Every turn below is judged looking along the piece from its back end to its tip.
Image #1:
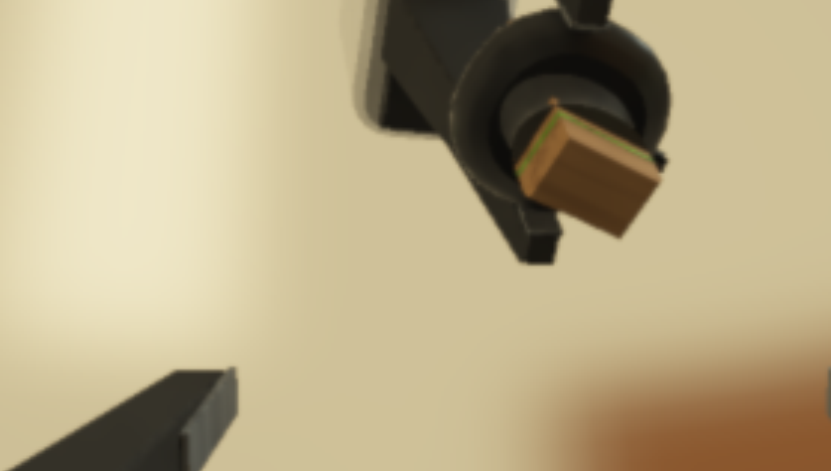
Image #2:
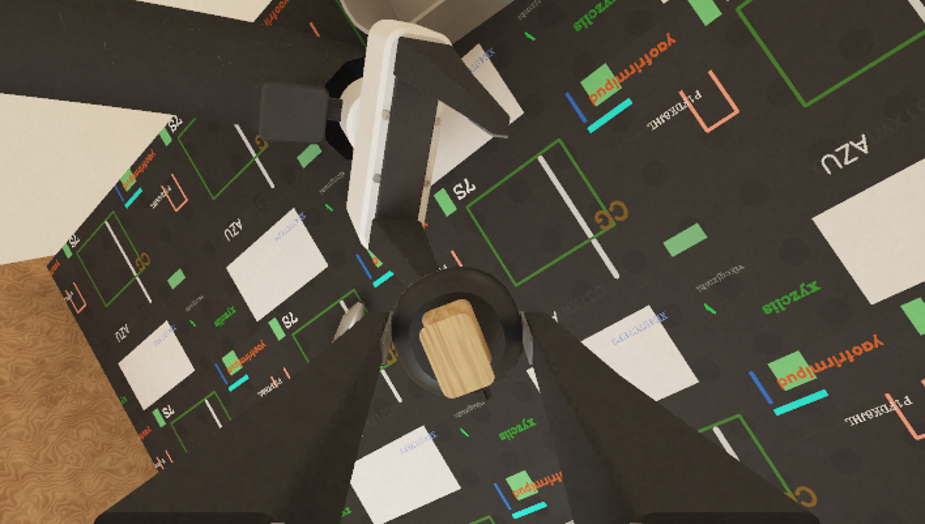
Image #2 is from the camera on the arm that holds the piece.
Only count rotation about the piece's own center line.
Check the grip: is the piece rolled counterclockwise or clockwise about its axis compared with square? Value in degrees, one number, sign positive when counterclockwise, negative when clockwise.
22

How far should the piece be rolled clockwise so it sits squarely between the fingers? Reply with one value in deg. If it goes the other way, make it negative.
22

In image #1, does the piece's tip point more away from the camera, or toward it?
Toward
